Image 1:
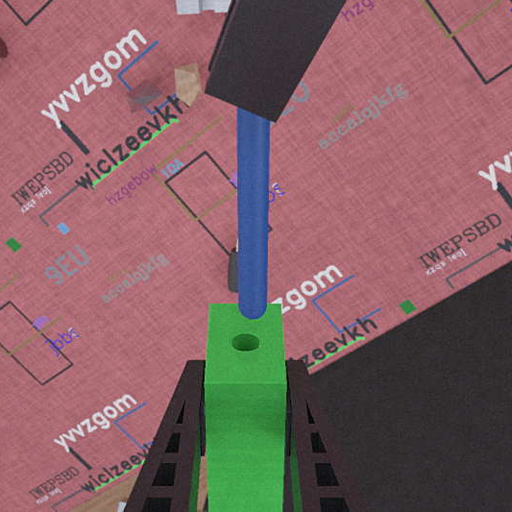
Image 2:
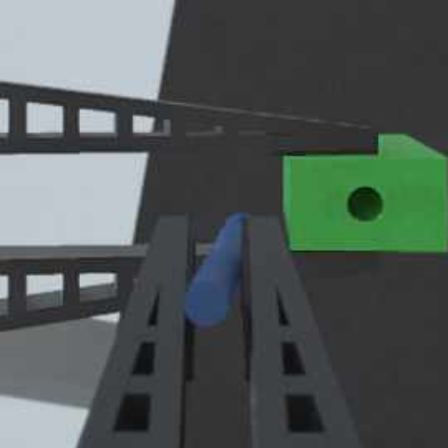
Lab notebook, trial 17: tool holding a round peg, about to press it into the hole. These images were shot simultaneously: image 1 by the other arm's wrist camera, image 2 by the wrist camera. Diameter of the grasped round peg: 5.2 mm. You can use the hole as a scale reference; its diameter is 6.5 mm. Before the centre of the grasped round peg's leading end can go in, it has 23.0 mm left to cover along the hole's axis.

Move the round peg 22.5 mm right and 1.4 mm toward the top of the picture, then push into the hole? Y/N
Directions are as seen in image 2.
No. Swing the round peg's tail end 2° right, pivoting on its tip. Then make that move, and push it straight in.
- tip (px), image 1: (252,316)
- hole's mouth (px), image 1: (245,341)
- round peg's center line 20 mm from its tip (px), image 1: (253,223)
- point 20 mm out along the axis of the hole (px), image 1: (245,265)
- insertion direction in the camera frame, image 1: [0.00, 0.86, 0.51]
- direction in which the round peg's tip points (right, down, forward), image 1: [0.00, 0.84, 0.54]
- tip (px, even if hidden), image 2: (241,226)
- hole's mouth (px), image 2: (365,204)
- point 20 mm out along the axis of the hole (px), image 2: (374,217)
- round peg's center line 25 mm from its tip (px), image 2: (232,247)
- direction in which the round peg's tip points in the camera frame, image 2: [0.09, 0.02, 1.00]
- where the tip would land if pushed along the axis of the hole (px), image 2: (243,211)
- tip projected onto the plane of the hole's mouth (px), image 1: (252,410)
